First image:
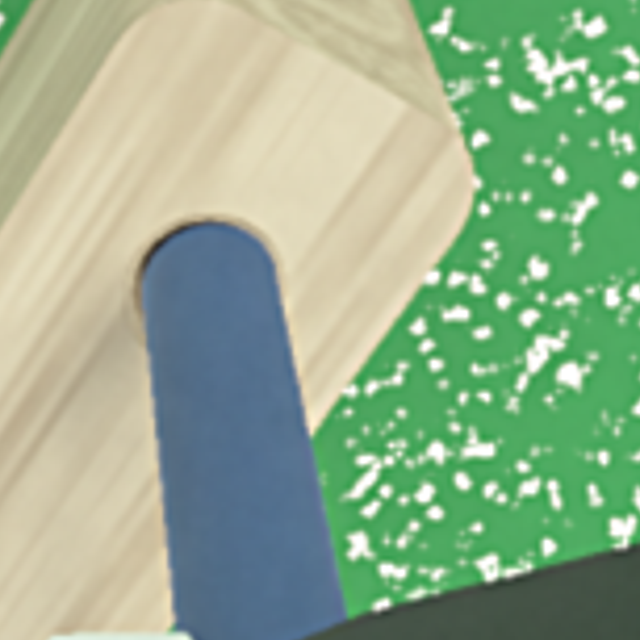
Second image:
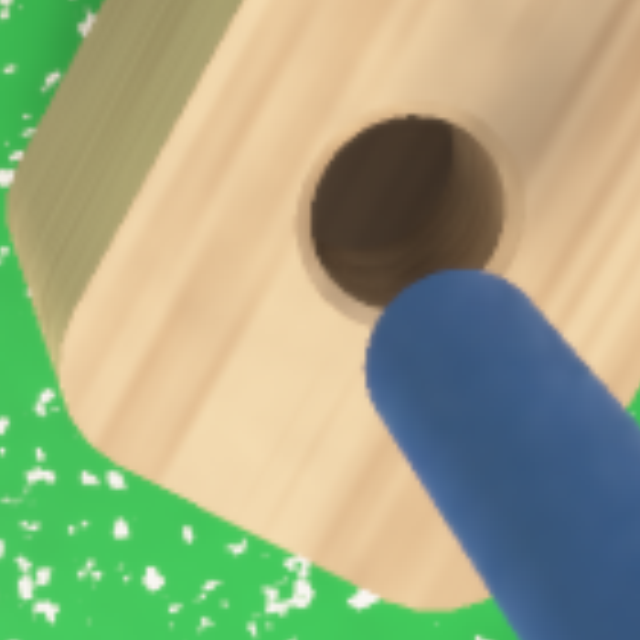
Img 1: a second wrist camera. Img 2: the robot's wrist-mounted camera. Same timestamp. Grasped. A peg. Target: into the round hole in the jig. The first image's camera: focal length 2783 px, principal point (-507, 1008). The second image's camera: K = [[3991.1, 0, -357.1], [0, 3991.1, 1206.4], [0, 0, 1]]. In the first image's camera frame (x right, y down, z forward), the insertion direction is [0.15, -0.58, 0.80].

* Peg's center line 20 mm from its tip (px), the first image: (228, 417)

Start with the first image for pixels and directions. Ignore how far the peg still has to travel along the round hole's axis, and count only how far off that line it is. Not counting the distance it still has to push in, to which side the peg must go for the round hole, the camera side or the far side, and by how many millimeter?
To the far side, 4.3 mm.

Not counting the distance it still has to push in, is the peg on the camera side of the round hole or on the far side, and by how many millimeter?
On the camera side, 4.3 mm.
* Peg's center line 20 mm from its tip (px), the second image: (539, 472)
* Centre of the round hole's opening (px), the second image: (410, 217)
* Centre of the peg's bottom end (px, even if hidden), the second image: (454, 359)
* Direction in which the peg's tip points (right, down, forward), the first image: [0.15, -0.58, 0.80]
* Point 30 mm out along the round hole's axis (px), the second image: (530, 365)
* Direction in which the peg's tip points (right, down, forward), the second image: [0.02, -0.42, 0.91]
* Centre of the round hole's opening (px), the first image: (203, 291)
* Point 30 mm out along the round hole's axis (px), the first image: (231, 487)
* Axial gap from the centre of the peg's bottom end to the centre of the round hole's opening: 10.1 mm
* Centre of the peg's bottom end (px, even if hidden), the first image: (208, 285)
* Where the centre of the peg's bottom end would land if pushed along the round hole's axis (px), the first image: (200, 227)
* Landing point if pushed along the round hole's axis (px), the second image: (418, 310)

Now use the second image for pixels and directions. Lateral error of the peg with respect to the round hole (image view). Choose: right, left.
Right

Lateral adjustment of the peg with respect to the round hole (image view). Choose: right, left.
Left
